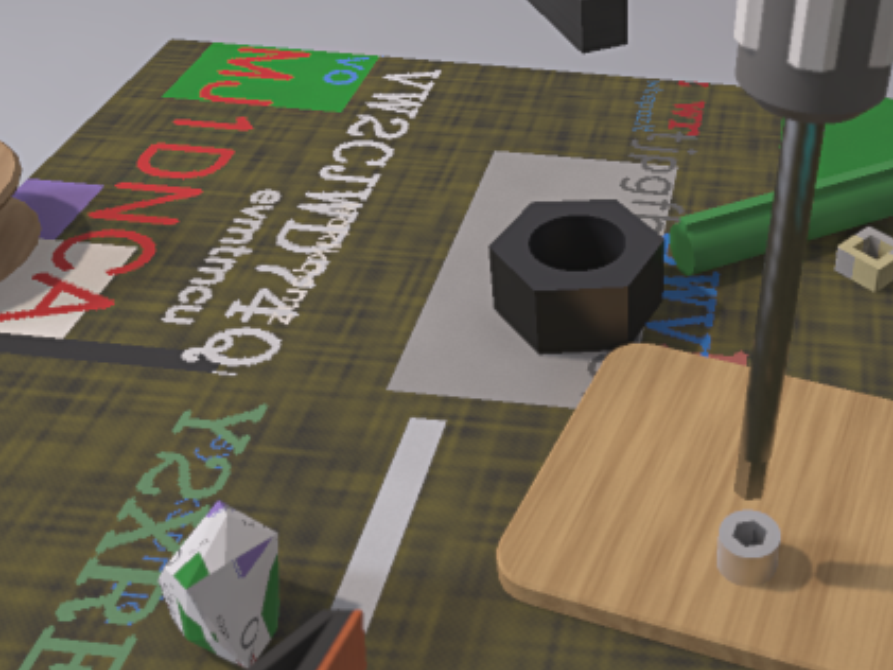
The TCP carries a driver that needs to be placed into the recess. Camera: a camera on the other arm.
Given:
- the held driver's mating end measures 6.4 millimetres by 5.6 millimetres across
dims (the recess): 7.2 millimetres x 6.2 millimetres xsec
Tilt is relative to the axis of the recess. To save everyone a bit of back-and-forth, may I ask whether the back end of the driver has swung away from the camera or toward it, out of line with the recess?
Away
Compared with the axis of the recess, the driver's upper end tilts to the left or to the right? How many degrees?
2° right
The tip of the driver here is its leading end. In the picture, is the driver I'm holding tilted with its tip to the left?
Yes
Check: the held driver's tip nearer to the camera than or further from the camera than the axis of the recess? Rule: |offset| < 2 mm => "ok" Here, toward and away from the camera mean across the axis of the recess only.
ok
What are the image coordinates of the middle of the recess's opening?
[749, 533]
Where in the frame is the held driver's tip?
[749, 490]
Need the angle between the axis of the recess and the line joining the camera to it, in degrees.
41
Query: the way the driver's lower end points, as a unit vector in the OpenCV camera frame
[-0.09, 0.82, 0.56]
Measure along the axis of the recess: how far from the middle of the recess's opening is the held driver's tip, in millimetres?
11.8 mm
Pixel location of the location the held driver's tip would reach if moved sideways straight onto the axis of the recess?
[754, 492]
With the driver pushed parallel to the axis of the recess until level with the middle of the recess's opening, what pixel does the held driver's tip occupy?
[745, 532]
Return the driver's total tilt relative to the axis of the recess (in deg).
4
